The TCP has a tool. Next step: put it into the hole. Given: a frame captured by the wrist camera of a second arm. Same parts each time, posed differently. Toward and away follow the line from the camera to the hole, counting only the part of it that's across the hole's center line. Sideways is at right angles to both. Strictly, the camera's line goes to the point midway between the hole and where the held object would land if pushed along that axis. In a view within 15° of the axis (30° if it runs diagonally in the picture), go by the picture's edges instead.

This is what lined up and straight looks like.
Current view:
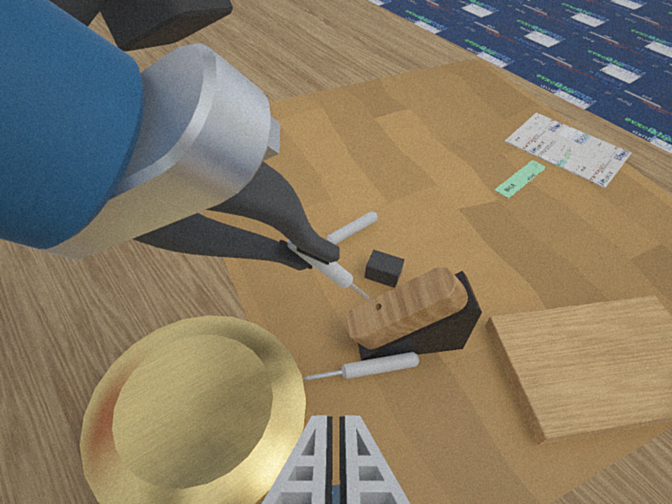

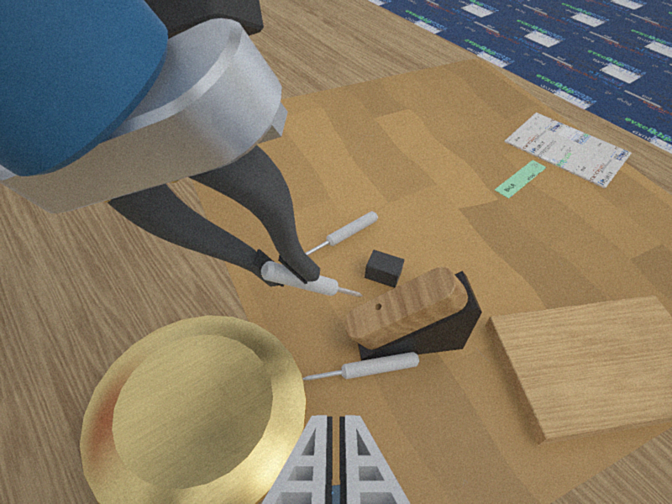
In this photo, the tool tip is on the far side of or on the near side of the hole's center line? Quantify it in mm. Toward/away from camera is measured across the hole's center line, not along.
Far side, 3 mm

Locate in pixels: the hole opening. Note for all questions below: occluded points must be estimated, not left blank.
(378, 306)

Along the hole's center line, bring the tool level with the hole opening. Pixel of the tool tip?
(374, 305)
